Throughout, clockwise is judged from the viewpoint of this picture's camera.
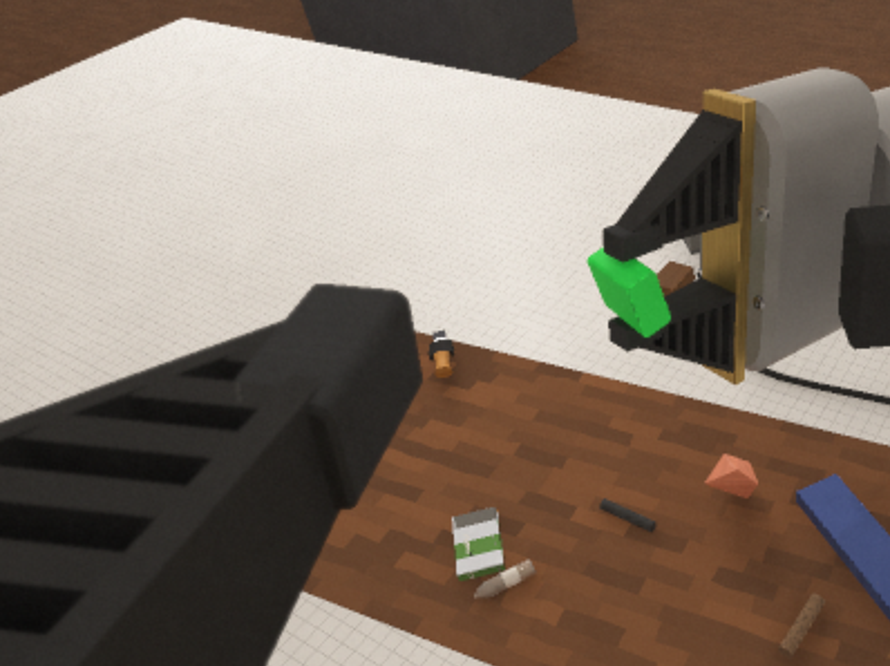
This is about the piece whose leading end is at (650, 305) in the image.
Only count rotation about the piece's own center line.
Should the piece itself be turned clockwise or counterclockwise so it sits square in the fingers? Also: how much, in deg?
clockwise, 19.1°
